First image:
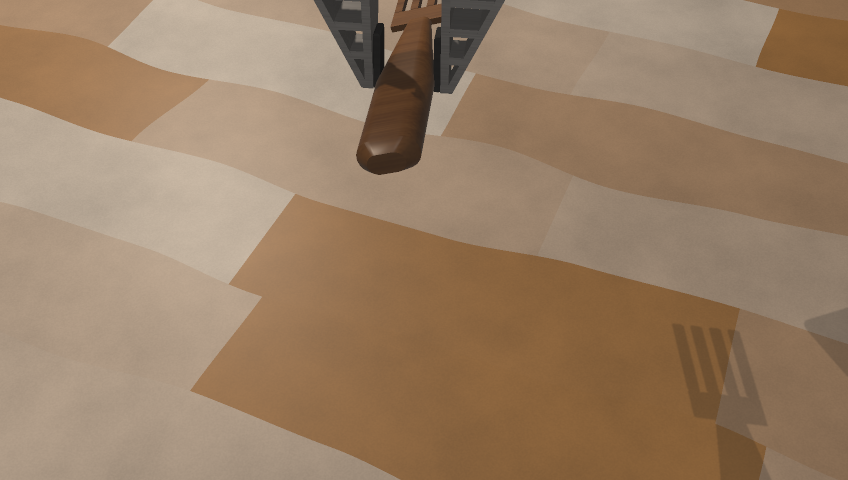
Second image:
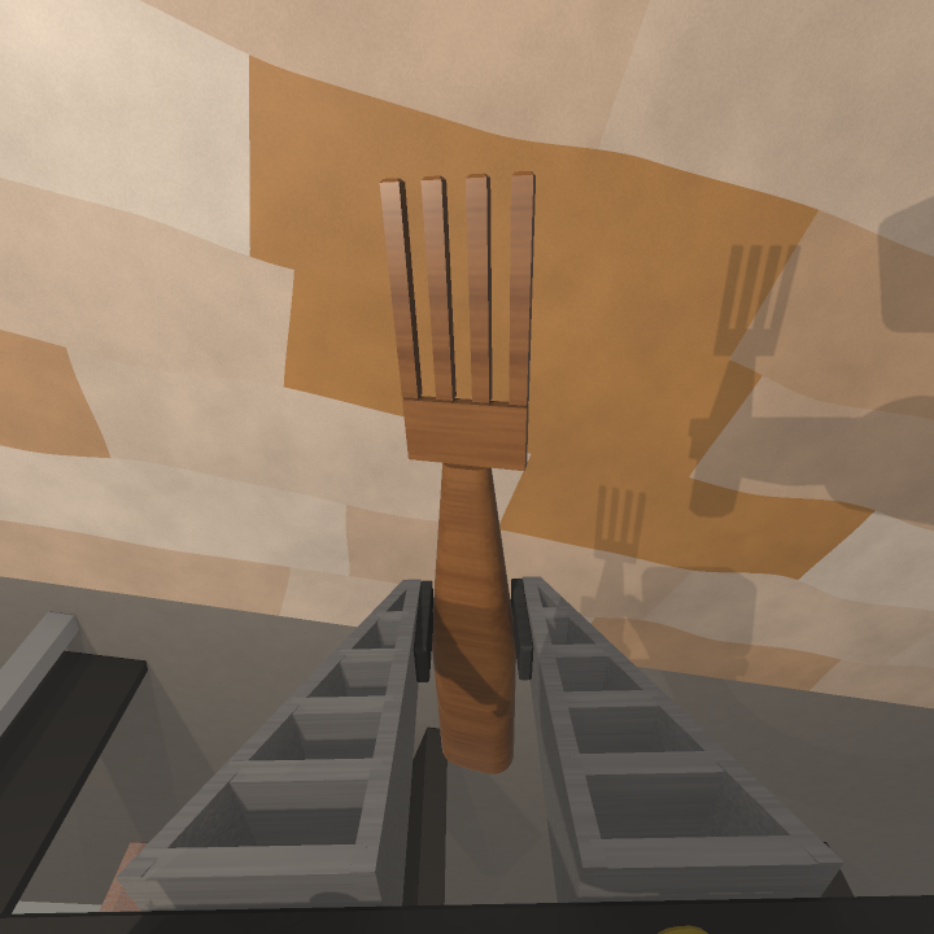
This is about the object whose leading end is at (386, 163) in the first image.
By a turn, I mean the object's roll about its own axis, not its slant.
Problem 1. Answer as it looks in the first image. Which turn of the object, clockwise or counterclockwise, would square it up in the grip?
Clockwise

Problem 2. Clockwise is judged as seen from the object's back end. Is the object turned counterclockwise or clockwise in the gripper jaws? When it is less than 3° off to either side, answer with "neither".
Clockwise

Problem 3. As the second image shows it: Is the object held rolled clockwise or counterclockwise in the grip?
Clockwise
